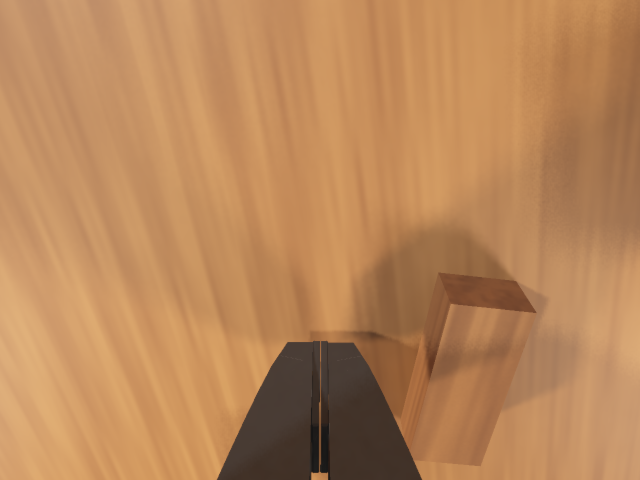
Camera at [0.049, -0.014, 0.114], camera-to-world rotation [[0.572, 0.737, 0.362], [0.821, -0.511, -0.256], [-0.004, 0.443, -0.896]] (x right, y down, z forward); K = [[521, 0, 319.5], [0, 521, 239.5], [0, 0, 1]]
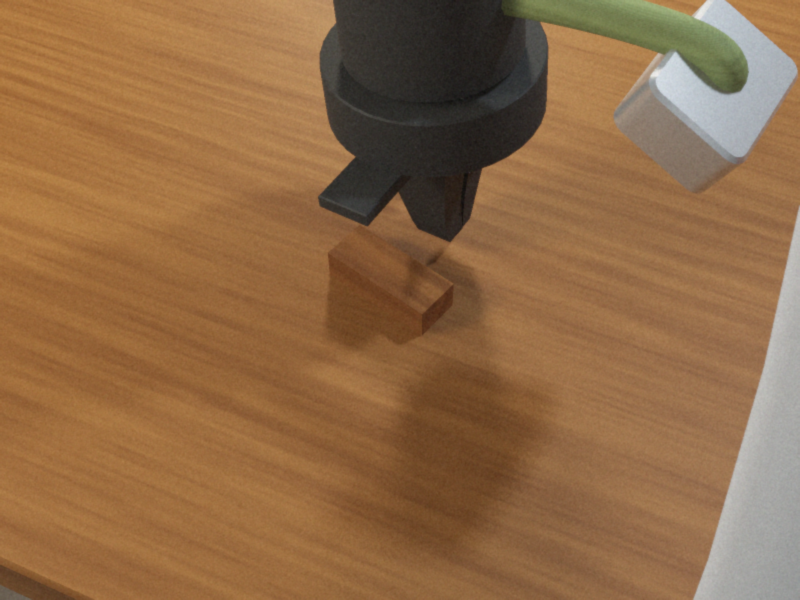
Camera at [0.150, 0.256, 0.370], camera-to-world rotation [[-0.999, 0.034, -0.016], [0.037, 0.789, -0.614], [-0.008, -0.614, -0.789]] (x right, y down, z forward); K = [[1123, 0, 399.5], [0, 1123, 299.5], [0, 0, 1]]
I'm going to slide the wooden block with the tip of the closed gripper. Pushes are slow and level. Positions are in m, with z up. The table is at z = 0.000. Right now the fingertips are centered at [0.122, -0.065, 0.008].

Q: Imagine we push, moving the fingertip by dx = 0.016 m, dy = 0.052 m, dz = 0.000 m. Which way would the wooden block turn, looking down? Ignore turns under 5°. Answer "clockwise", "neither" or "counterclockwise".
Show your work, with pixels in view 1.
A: The push goes from [320, 363] to [534, 308].
In view 1, it goes mostly right.
The center of mass is at [460, 373].
The push's line passes above the center of mass.
Pushing right, above the center of mass, turns it clockwise.
Answer: clockwise

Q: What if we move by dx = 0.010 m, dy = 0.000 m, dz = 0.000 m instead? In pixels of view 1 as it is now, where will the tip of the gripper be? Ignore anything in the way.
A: [341, 387]

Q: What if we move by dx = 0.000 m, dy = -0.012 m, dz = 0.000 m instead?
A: [283, 383]

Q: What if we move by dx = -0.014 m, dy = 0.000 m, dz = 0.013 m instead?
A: [283, 360]
